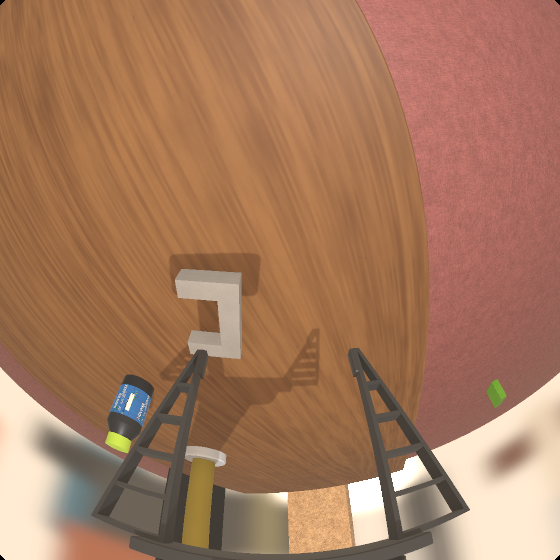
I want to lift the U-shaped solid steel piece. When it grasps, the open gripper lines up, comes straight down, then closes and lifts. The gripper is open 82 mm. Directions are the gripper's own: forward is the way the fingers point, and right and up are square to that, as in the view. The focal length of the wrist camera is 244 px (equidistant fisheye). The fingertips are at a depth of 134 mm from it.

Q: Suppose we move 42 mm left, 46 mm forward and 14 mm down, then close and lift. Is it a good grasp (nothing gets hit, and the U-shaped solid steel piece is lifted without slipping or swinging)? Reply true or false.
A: true

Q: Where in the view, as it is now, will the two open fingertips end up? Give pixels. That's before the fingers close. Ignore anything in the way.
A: (173, 317) and (276, 318)

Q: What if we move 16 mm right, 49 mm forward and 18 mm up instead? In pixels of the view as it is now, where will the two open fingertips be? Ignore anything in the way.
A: (240, 280) and (358, 279)

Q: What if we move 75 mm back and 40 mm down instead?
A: (205, 494) and (355, 492)

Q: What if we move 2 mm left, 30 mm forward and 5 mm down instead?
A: (214, 324) and (334, 323)

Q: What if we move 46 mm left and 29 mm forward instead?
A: (155, 317) and (269, 320)

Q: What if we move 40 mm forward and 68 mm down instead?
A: (232, 367) and (324, 366)

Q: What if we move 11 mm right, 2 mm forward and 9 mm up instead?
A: (224, 340) and (369, 337)

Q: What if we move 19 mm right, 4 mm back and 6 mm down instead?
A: (239, 365) and (376, 359)

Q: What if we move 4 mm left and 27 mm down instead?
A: (210, 378) and (334, 377)
